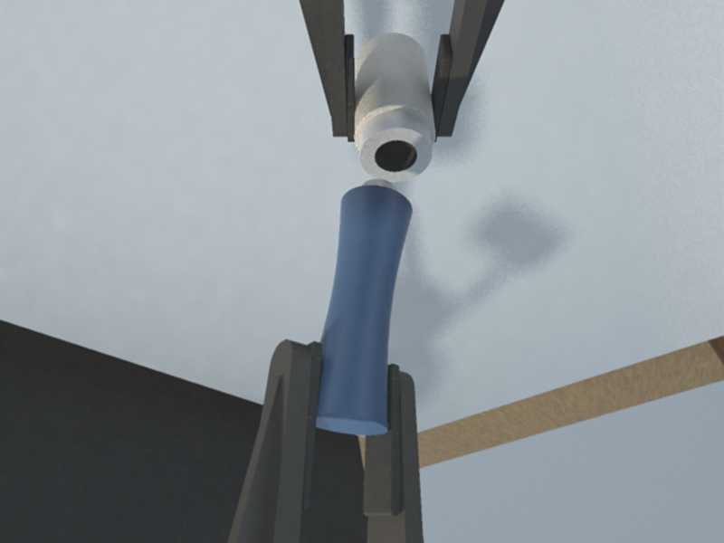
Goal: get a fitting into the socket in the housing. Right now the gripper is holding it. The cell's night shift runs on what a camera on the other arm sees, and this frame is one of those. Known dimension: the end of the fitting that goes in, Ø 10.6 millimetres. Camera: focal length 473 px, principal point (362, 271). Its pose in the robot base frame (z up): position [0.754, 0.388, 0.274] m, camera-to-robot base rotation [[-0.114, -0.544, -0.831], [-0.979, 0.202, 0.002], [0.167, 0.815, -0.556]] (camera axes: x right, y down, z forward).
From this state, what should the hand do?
Swing the fitting's tail end 8.6° to the right and 3.3° nearer to the camera, pivoting on its tip. Move the fitting 4.8 mm to the right and 4.2 mm nearer to the camera. Then guide it straight in.
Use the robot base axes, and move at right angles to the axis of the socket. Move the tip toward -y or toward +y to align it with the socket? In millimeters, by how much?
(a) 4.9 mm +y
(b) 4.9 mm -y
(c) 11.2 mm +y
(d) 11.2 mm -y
b
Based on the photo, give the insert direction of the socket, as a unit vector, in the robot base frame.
[0.00, -0.17, -0.99]
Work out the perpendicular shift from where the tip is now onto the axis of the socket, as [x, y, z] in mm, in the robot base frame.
[4.0, -4.9, 0.8]
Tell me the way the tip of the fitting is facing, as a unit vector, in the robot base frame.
[0.05, -0.31, -0.95]
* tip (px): (379, 191)
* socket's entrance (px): (395, 156)
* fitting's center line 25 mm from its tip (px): (366, 271)
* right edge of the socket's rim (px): (416, 155)
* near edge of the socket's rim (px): (395, 140)
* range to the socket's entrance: 13.2 cm
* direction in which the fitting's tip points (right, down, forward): [0.14, -0.86, 0.48]
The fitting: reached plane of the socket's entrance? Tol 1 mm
no
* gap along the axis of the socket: 8.4 mm
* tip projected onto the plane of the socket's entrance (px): (378, 168)
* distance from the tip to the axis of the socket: 6.4 mm
